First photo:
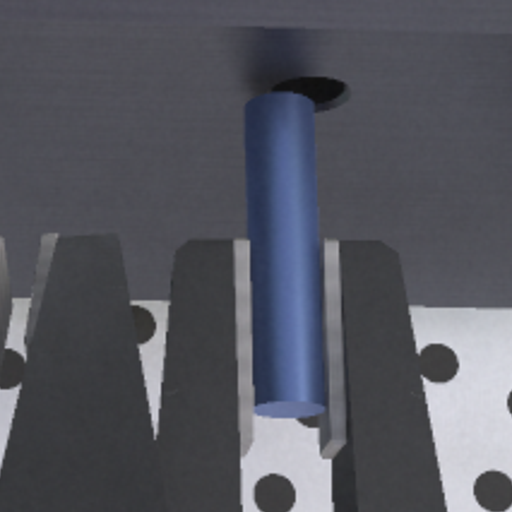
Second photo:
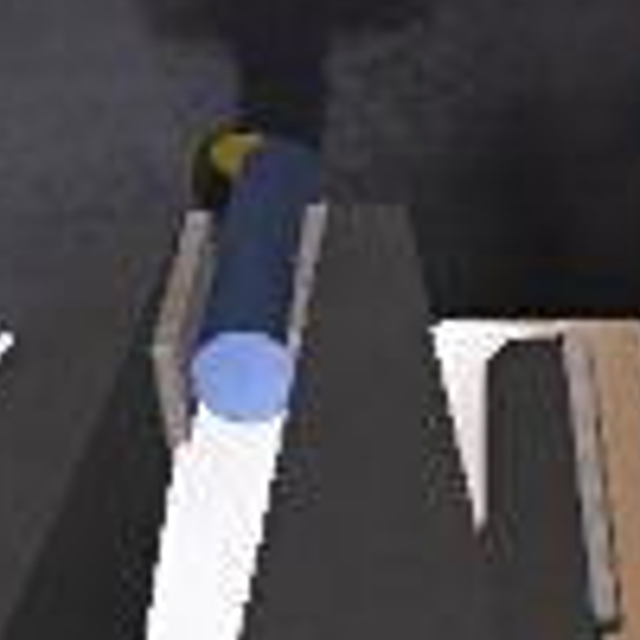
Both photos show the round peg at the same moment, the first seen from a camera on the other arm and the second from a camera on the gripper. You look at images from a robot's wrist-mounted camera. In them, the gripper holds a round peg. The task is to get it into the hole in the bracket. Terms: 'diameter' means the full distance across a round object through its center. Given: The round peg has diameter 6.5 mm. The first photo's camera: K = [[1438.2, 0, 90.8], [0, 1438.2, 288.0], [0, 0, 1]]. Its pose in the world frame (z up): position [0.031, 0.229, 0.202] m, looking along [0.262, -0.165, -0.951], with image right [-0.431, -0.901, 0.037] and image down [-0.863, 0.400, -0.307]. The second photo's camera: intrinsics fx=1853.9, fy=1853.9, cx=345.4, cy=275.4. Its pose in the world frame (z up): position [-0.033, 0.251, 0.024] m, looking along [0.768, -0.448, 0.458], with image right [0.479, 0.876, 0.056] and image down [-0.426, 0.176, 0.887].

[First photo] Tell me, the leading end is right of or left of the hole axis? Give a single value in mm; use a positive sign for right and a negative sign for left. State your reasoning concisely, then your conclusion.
Leading end at [278, 107], hole at [308, 95]
Gap along the axis ≈ 1.2 mm
Pushed straight in, it lands at [278, 96]
Its miss has a component of 30.4 px left
Scale that way ≈ 10.85 px/mm
Offset = 30.4 / 10.85 = 2.8 mm
=> -2.8
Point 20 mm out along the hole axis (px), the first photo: [316, 300]
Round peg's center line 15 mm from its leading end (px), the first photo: [283, 260]
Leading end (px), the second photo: [280, 179]
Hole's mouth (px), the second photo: [244, 178]
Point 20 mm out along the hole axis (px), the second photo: [216, 306]
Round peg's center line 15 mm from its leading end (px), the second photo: [263, 273]
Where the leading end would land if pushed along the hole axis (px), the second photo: [281, 173]
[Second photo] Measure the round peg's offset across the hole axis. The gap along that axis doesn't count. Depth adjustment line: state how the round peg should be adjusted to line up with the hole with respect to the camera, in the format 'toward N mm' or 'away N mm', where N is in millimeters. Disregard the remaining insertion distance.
away 1.0 mm
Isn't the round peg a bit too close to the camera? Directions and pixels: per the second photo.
Yes
